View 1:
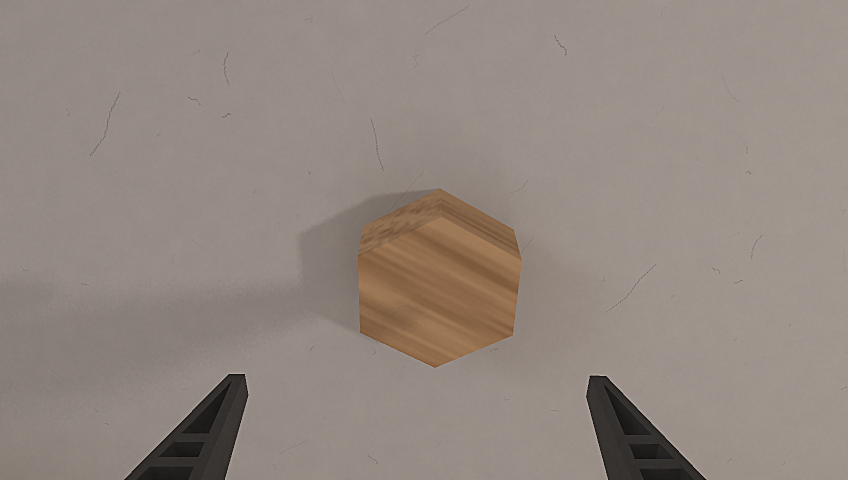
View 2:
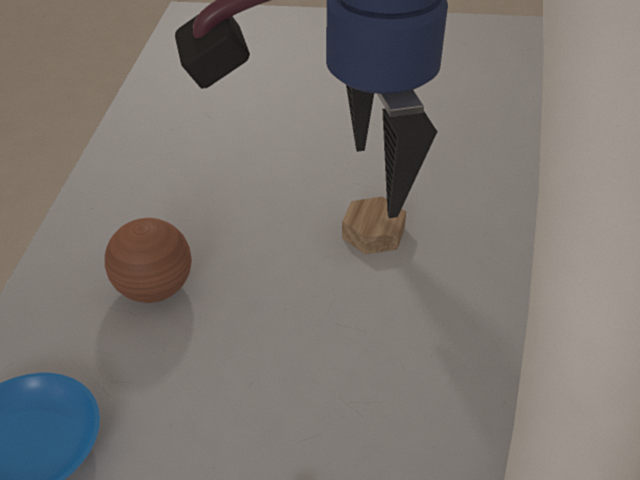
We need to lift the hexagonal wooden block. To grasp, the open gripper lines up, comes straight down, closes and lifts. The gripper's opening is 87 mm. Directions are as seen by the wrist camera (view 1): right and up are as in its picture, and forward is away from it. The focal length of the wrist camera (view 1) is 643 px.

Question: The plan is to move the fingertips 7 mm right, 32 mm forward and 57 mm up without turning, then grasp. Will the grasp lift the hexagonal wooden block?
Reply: No

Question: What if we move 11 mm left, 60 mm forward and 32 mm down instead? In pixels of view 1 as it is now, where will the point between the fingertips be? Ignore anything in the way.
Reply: (386, 439)

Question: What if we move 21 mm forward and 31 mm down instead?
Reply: (418, 477)

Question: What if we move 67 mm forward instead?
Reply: (419, 343)

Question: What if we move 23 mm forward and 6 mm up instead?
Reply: (418, 345)

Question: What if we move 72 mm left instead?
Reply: (136, 385)

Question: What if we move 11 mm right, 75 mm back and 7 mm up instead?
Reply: (488, 459)
